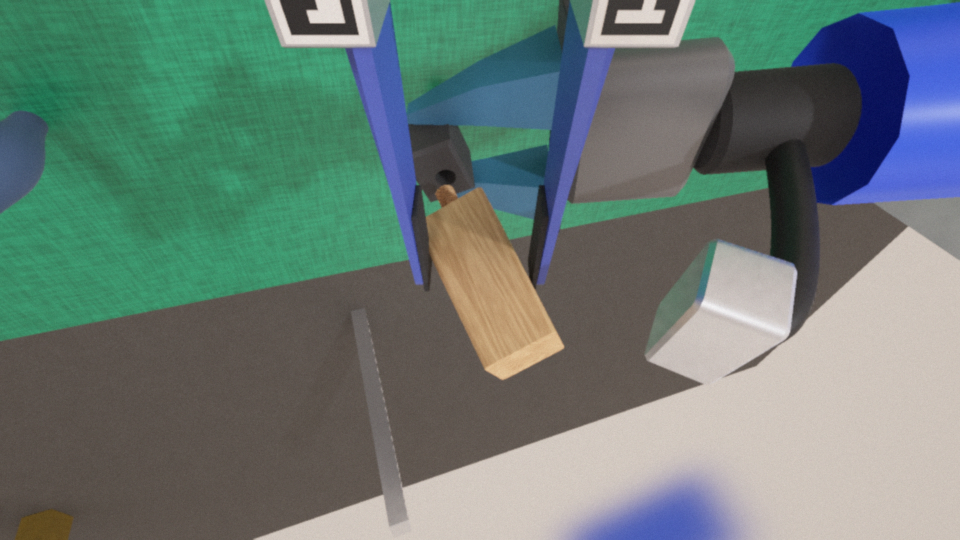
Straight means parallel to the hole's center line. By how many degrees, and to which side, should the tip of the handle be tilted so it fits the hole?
17° to the right

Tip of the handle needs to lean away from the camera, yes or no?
Yes

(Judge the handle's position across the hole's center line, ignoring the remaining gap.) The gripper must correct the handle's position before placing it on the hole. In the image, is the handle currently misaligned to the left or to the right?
To the left

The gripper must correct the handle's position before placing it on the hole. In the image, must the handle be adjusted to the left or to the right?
To the right

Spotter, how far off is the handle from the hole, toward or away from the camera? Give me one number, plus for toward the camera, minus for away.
-1.7 mm

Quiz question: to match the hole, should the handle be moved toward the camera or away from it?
Toward it

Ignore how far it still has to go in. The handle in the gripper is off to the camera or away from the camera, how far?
Away from the camera, 1.7 mm.
